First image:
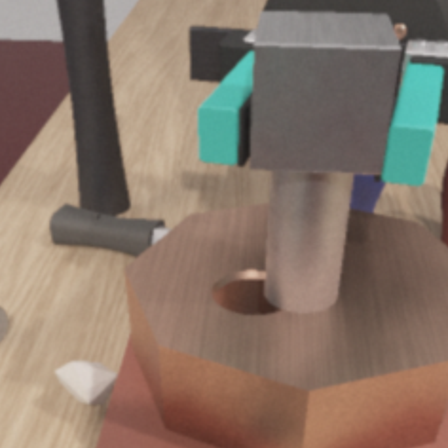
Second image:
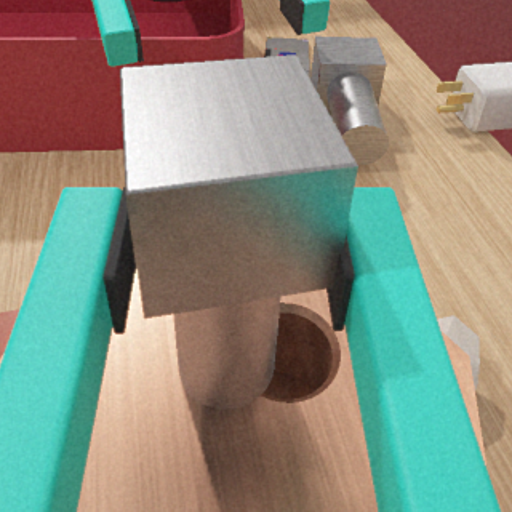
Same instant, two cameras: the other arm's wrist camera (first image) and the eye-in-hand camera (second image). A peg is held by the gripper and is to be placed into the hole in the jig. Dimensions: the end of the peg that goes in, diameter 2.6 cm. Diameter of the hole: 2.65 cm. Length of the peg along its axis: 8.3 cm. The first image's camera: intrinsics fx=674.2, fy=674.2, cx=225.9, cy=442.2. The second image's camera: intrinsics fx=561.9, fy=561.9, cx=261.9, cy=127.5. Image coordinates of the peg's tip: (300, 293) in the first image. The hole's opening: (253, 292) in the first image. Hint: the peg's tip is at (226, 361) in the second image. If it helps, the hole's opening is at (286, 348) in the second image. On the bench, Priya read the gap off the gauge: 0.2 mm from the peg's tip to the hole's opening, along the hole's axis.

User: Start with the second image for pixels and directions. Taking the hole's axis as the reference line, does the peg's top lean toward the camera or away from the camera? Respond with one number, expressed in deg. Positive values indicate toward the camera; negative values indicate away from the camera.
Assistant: 0

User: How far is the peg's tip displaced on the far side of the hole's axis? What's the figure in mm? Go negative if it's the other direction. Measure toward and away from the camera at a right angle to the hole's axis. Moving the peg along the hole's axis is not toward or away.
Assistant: -5

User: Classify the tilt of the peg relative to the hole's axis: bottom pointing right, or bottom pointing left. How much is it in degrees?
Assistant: 0°
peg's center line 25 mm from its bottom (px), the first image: (306, 227)
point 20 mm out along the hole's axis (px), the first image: (255, 240)
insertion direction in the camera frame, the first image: [-0.01, 0.73, 0.69]
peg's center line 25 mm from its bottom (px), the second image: (226, 304)
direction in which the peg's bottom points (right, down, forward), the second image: [-0.04, 0.80, 0.59]
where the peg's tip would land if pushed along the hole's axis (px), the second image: (226, 362)
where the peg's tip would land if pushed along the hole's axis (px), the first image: (300, 293)
